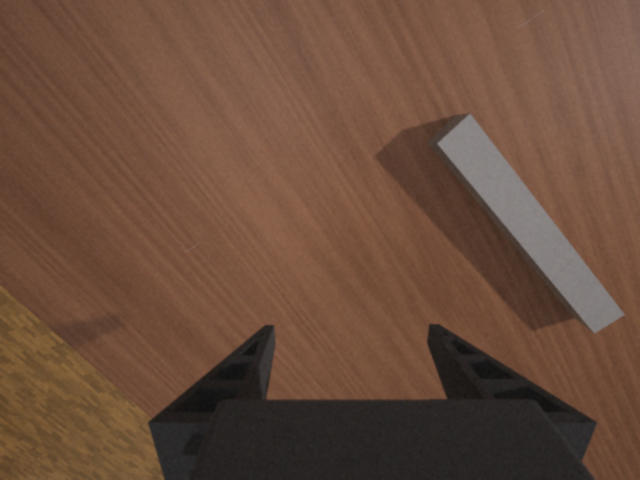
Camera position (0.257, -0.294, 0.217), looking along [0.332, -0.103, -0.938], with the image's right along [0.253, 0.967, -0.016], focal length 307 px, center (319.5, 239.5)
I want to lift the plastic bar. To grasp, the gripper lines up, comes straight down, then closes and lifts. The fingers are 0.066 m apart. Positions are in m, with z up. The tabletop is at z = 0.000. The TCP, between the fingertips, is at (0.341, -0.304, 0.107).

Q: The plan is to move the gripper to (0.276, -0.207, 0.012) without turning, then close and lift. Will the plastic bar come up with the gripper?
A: No.

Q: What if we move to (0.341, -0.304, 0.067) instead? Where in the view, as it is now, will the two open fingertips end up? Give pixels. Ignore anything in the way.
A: (285, 289) and (405, 288)

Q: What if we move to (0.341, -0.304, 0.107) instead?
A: (274, 333) and (427, 332)

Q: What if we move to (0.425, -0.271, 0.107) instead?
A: (385, 452) and (516, 452)

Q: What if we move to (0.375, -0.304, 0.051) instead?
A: (304, 321) and (407, 320)
